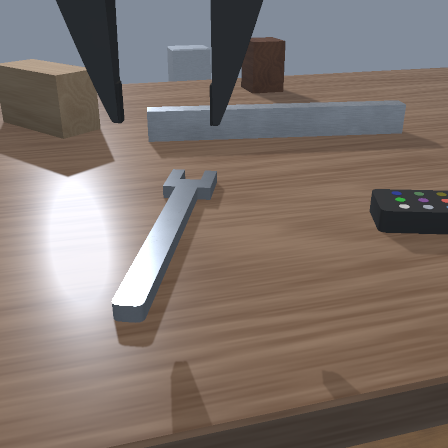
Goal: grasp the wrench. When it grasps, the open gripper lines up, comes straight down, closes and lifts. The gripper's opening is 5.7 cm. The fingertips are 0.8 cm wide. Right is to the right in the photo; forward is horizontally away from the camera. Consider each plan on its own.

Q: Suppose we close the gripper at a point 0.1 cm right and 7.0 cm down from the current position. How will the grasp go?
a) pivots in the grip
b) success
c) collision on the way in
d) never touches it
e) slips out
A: b

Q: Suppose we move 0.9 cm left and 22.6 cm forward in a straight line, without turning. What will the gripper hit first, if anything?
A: Nothing

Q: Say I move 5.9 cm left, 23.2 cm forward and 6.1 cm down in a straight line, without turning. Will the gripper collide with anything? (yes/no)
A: yes
